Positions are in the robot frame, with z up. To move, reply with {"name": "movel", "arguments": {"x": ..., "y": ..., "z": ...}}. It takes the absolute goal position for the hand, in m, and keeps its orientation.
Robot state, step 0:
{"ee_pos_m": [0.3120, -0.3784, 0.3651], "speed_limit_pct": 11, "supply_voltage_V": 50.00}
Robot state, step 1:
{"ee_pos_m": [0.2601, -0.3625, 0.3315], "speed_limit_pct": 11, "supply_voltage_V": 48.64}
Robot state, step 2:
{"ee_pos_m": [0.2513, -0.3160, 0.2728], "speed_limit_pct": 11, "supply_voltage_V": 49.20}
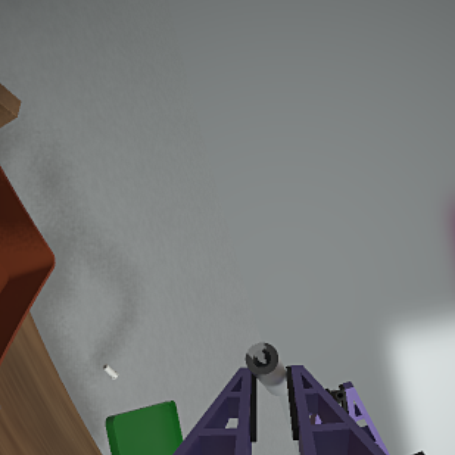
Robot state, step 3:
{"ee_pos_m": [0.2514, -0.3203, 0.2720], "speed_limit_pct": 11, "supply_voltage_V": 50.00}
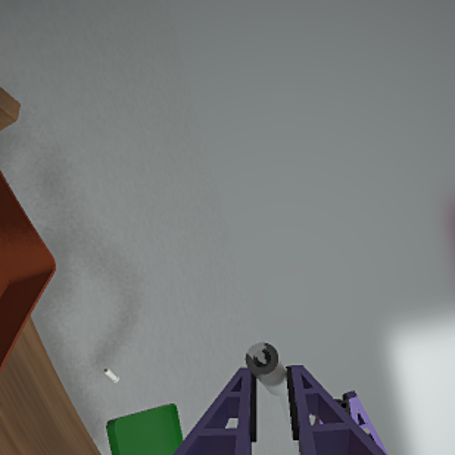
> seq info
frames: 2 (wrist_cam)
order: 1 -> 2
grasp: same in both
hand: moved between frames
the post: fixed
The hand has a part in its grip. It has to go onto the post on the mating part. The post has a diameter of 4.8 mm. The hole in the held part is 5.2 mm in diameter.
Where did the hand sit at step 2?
[0.2513, -0.3160, 0.2728]
